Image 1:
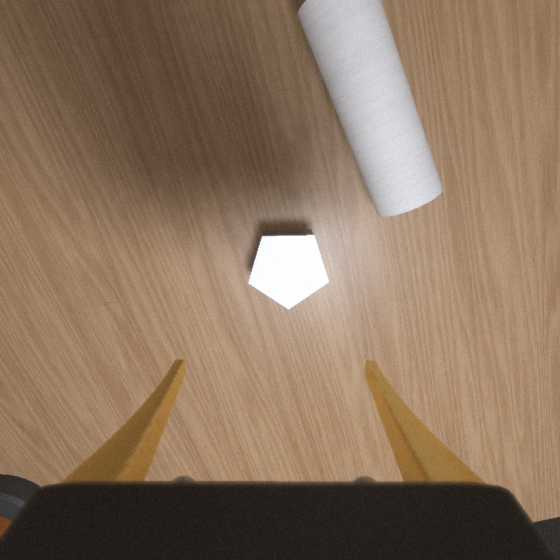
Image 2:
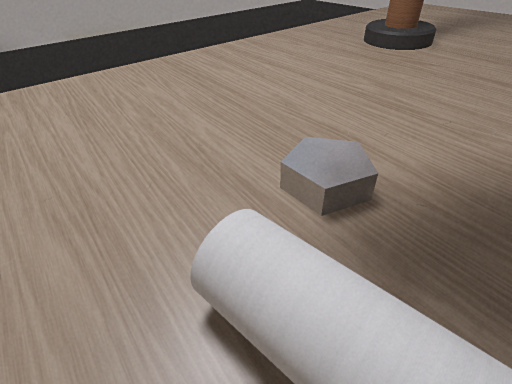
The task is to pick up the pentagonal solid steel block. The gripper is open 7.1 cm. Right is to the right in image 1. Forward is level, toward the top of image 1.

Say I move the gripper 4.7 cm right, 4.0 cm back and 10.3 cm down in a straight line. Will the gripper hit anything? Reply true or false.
false
